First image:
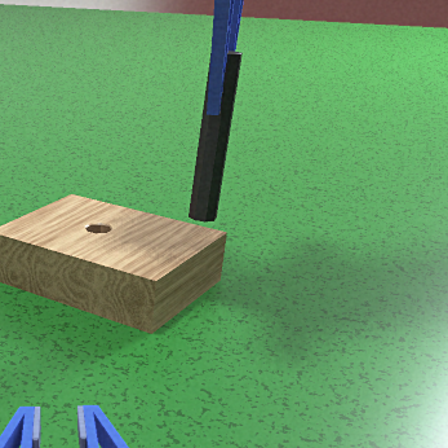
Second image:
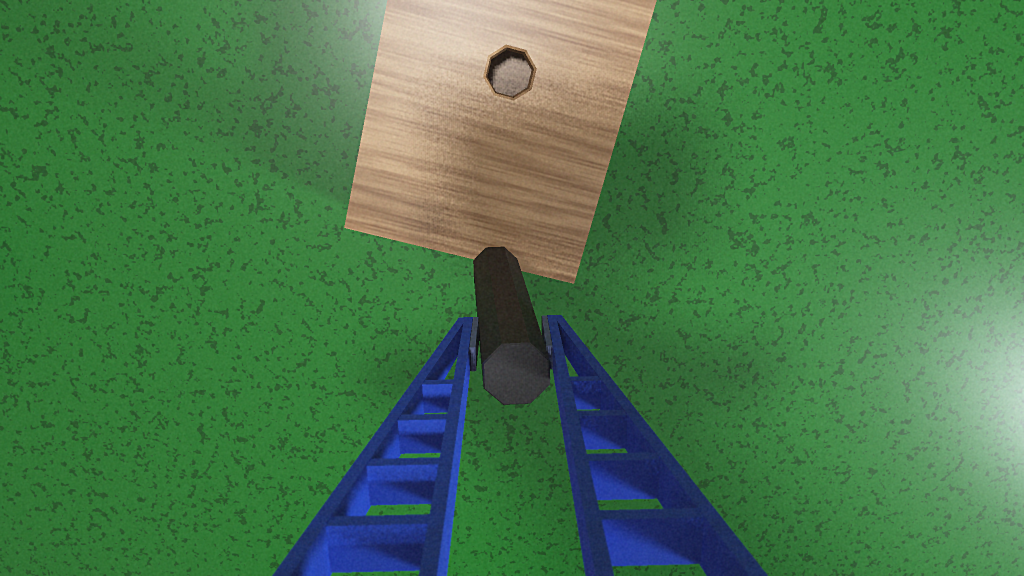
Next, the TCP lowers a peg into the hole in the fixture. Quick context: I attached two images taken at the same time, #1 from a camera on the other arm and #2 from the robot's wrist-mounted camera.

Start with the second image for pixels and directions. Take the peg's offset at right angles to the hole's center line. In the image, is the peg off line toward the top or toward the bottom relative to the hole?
Toward the bottom
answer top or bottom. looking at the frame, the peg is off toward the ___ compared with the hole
bottom
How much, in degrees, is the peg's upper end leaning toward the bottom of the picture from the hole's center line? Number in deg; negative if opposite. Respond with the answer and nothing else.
1
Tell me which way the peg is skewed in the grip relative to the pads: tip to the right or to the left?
Left
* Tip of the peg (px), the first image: (202, 217)
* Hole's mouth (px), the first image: (98, 228)
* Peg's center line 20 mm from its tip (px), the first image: (209, 166)
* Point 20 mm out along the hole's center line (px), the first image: (100, 181)
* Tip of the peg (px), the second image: (495, 268)
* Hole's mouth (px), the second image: (509, 72)
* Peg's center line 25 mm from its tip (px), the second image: (502, 302)
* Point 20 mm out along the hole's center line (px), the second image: (510, 72)
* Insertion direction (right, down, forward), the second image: [-0.01, -0.29, 0.96]
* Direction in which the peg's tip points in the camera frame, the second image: [-0.08, -0.30, 0.95]
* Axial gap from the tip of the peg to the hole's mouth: 12.2 mm
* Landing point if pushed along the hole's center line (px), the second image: (496, 255)
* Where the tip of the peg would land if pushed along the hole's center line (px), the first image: (198, 246)
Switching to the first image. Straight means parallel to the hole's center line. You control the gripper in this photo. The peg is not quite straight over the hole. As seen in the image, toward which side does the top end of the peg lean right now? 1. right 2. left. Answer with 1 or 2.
1
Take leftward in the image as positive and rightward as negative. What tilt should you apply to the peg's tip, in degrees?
-2°
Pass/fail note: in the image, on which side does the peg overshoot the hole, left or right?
Right
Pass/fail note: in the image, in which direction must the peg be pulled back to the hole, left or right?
Left
